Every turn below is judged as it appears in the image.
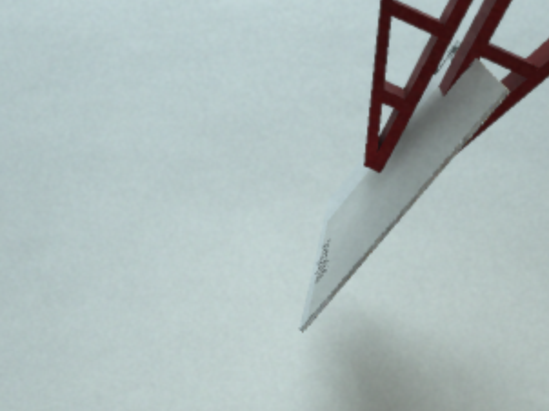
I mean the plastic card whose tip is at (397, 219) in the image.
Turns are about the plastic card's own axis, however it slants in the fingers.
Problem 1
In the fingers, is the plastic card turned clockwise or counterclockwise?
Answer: Clockwise
